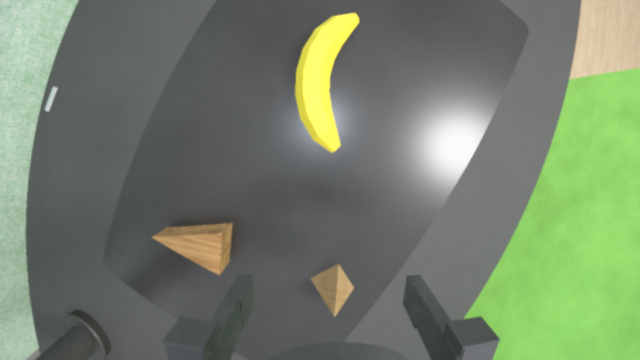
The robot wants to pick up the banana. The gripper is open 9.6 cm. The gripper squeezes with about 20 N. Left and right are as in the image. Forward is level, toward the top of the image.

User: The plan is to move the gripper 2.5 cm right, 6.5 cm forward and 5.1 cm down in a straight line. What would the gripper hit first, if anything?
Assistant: Nothing
